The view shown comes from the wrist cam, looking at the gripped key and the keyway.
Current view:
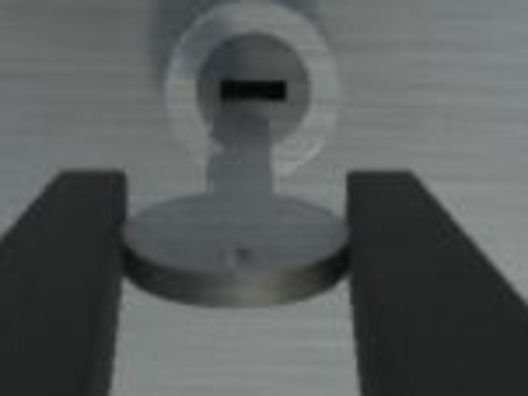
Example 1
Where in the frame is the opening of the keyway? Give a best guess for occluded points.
(253, 90)
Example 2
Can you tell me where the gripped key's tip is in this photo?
(236, 120)
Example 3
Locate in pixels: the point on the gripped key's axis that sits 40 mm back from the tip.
(235, 251)
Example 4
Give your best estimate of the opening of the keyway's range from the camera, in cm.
21.8 cm
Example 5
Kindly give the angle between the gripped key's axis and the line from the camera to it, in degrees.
17°
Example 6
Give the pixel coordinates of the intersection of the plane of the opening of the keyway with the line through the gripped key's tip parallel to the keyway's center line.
(236, 116)
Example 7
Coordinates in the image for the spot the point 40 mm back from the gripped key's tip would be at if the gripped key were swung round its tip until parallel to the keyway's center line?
(250, 237)
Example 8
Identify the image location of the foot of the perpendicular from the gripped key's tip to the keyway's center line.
(254, 94)
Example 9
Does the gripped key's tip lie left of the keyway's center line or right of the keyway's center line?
left
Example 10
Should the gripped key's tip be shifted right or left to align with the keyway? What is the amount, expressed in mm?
right, 2 mm
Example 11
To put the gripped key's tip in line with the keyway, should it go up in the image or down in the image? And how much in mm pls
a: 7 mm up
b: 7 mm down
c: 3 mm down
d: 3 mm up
d
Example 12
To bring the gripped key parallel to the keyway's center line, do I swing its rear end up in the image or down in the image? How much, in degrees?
up, 2°
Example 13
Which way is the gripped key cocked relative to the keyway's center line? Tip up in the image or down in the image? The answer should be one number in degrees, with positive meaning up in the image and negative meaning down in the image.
2
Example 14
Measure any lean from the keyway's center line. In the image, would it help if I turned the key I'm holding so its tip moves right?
No
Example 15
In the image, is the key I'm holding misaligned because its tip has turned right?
Yes
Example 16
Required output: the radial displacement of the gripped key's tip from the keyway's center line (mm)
4 mm
